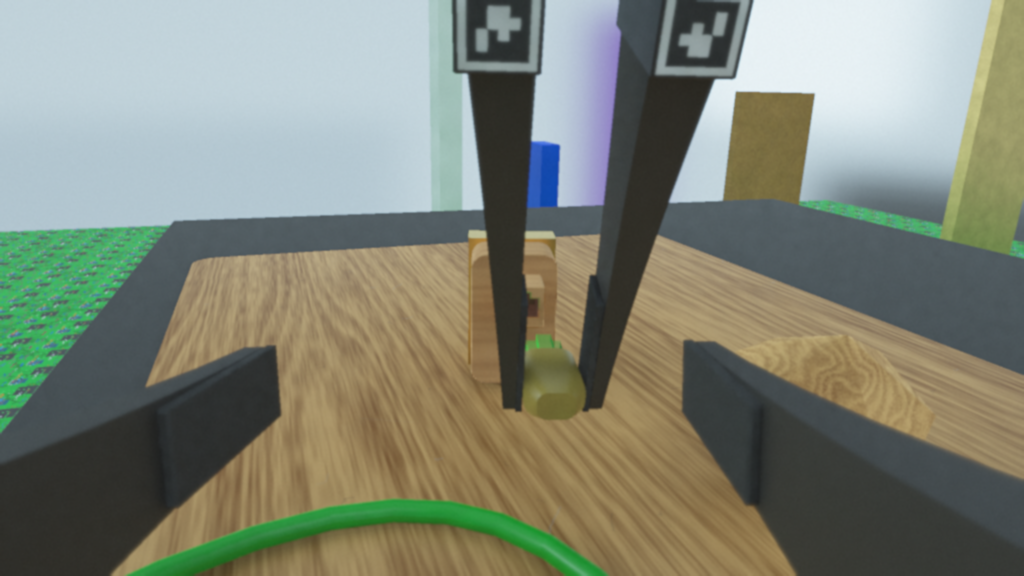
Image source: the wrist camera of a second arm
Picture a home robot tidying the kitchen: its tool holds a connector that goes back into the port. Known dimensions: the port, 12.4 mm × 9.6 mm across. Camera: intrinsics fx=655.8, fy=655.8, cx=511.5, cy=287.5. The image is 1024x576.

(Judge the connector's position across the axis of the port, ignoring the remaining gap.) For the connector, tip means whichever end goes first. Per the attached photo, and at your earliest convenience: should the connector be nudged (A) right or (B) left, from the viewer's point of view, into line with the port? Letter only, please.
B
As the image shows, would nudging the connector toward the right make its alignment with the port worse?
Yes
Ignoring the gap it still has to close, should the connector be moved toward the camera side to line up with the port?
Yes
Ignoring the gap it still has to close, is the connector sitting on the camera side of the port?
No
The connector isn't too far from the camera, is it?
Yes, it is.
